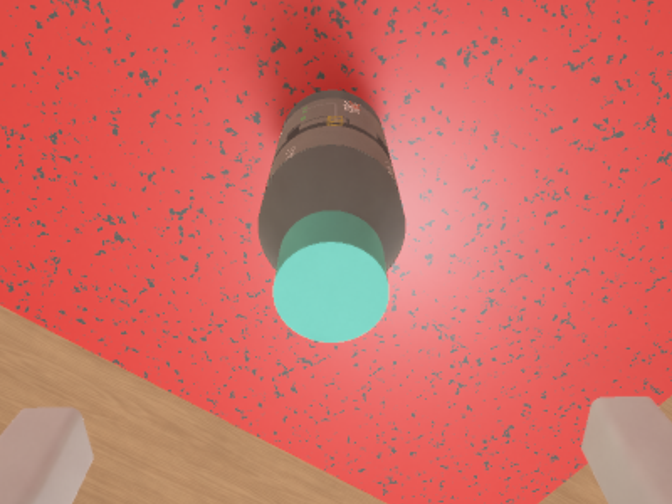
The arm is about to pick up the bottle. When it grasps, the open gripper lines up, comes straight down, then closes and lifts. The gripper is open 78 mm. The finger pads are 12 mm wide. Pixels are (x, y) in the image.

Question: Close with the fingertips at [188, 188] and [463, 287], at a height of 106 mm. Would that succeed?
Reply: Yes
